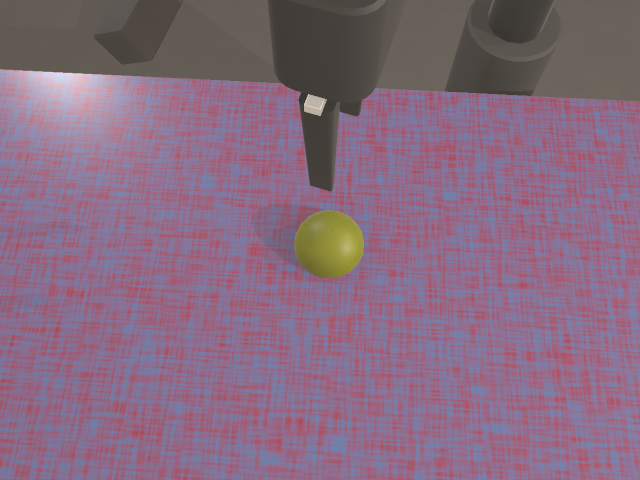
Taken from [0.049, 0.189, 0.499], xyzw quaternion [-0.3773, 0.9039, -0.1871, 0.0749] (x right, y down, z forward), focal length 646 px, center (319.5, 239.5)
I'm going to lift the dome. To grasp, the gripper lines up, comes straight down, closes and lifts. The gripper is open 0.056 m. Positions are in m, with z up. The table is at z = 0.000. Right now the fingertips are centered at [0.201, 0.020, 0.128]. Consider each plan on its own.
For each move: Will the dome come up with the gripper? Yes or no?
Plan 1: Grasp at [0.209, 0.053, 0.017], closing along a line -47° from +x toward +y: No
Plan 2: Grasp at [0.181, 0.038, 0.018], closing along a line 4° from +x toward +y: No
